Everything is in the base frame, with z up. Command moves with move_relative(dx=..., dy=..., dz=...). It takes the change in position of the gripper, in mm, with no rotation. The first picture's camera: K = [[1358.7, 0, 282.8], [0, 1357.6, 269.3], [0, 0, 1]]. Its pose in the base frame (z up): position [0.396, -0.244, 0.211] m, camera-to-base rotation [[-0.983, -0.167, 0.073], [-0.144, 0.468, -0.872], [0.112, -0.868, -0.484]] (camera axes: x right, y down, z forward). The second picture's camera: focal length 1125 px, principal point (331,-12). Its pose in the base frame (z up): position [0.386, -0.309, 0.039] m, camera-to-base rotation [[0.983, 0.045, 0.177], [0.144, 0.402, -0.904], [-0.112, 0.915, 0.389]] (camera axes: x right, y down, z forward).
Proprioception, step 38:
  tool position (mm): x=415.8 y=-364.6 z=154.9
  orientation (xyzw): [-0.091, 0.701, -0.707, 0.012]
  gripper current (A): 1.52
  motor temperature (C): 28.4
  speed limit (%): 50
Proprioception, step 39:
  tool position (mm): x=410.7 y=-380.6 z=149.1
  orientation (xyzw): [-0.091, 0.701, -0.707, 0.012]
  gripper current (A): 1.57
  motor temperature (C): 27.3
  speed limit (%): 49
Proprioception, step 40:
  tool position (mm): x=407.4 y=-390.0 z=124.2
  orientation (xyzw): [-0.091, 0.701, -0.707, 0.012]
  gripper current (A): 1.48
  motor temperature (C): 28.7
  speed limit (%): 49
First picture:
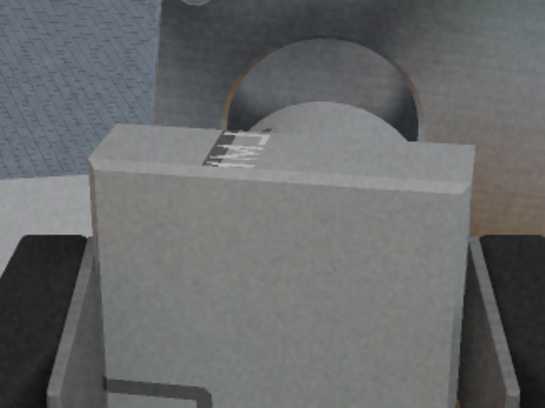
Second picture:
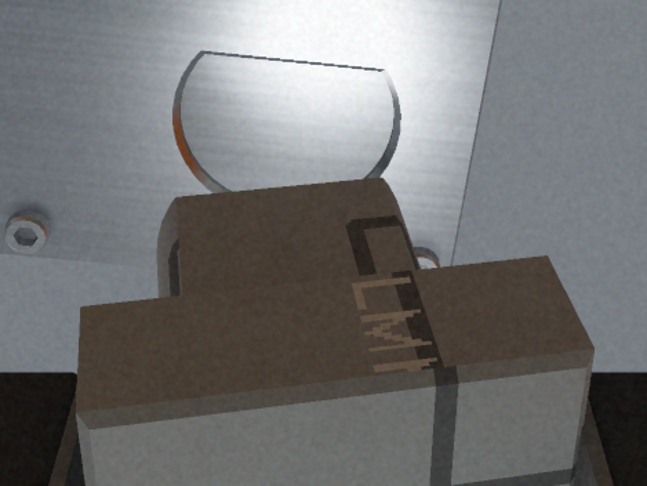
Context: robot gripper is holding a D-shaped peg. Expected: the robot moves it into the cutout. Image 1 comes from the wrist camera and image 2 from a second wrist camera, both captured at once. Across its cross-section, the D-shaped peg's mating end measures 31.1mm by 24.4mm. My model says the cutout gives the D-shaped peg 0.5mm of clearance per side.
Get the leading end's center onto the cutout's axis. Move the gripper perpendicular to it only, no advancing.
move_relative(dx=-0.5, dy=-0.1, dz=-1.2)
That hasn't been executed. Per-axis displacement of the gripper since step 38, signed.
x=-8.4 y=-25.4 z=-30.7
